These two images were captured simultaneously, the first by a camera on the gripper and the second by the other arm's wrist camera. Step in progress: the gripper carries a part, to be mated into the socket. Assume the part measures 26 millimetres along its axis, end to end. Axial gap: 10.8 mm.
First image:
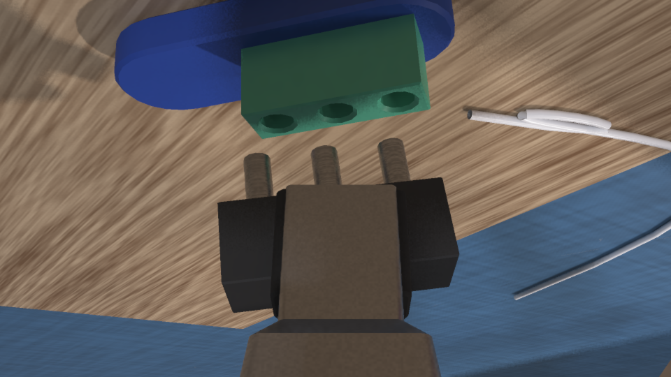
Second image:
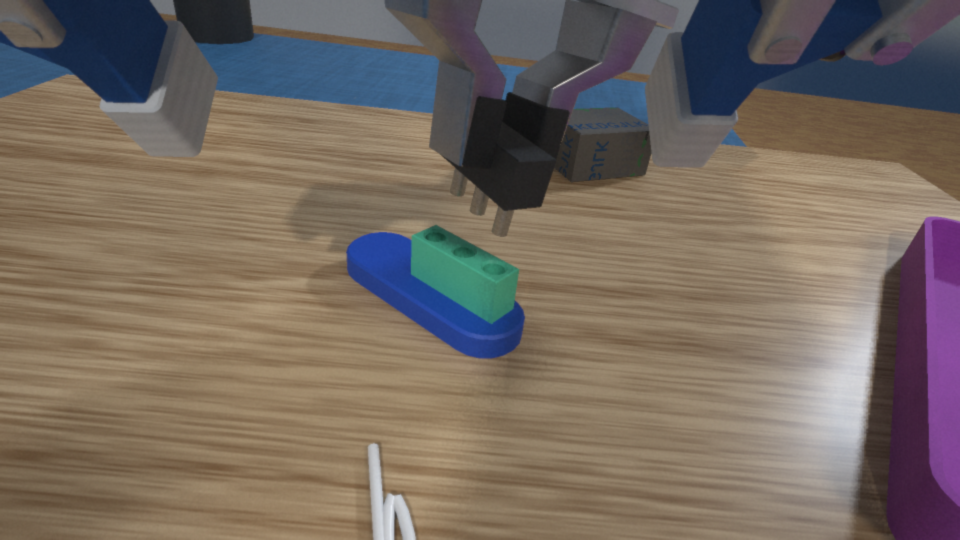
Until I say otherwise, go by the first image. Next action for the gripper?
Tilt the part's tail end 4.2 degrees to the left and 6.8 degrees further from the camera, pivoting on its leading end. Turn it 15.7 degrees anticlockwise, as seen from its tail end. Shift the part 0.3 cm to the right and 0.6 cm further from the camera. Then push it straight in.
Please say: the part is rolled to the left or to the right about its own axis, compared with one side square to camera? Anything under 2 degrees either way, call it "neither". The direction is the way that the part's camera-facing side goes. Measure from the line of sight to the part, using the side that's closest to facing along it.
Right
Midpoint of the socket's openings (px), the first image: [336, 113]
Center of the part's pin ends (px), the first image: [323, 152]
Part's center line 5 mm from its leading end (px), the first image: [327, 176]
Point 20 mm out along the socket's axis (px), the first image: [342, 210]
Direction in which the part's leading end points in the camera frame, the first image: [-0.13, -0.86, 0.50]
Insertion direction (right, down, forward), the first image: [-0.05, -0.92, 0.39]
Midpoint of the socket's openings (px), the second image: [463, 250]
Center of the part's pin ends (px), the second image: [477, 211]
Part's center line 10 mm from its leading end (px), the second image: [484, 182]
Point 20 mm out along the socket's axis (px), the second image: [469, 191]
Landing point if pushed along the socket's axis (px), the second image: [474, 242]
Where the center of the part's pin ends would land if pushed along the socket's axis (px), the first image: [321, 99]
